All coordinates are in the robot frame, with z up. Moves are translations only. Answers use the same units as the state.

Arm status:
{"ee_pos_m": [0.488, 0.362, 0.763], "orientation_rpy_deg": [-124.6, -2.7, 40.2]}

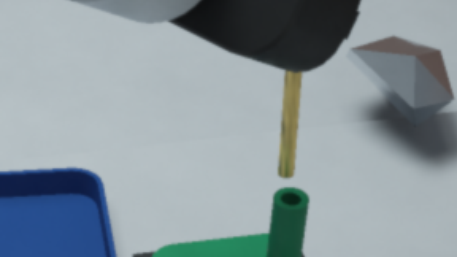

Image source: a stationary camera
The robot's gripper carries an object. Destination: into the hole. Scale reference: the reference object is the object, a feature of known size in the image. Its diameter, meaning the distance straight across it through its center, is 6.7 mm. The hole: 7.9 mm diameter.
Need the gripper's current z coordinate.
0.763 m
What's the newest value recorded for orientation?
[-124.6, -2.7, 40.2]
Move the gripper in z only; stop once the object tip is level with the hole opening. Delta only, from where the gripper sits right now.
[0.000, 0.000, 0.000]
